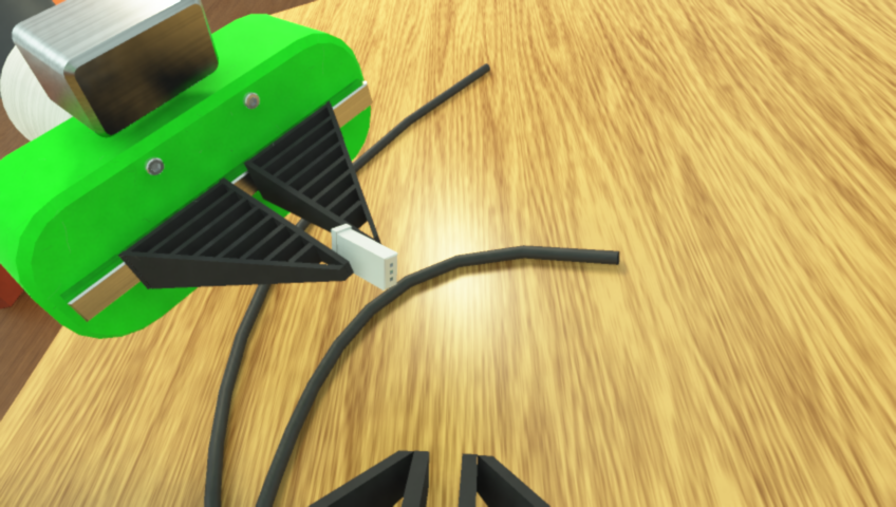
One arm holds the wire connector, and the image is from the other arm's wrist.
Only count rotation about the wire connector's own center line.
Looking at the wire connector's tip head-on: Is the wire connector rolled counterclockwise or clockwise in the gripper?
clockwise

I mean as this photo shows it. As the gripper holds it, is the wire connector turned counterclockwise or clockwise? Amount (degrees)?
24 degrees clockwise
